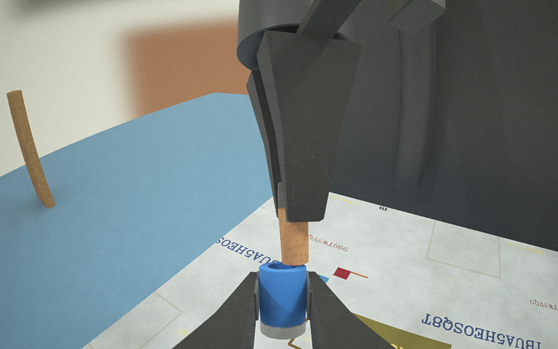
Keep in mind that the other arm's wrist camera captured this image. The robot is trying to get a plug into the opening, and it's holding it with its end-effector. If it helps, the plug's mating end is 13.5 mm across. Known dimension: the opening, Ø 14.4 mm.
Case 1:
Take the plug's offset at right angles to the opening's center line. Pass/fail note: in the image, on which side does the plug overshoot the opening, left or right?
Right
